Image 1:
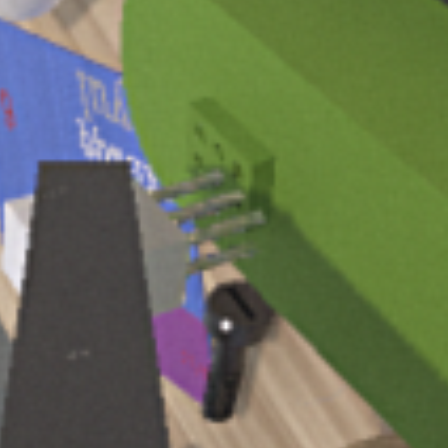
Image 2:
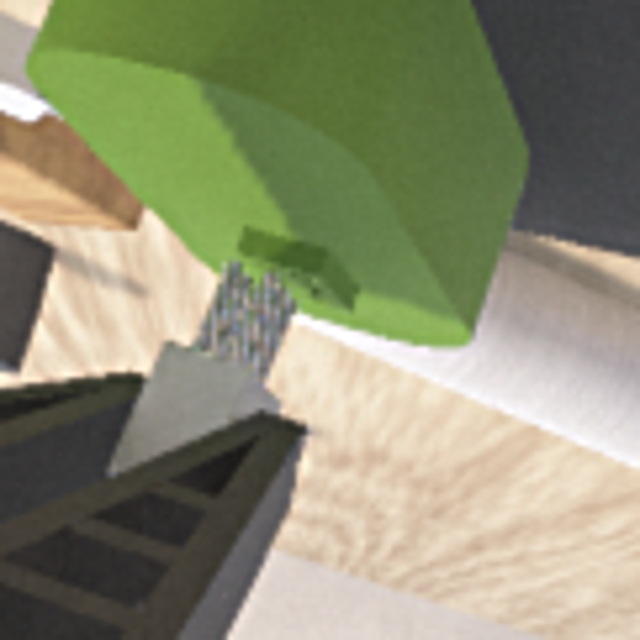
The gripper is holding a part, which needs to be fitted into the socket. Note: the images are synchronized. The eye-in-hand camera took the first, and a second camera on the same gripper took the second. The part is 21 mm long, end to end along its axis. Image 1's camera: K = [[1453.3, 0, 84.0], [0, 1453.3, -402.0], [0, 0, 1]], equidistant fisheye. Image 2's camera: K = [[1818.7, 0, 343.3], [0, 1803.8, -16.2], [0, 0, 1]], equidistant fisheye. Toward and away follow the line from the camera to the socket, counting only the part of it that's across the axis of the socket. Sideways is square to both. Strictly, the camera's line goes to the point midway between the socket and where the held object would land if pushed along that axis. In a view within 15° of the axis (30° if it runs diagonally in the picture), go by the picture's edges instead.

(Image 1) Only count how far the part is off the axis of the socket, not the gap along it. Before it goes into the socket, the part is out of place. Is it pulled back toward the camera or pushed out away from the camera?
Pulled back

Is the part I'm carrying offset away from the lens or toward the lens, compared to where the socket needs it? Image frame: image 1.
It's offset toward the lens.

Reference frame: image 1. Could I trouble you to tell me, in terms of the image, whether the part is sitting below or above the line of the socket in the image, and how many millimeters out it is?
Below, 4.8 mm

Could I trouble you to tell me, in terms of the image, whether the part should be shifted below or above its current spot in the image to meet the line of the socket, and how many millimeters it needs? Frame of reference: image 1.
Above, 4.8 mm
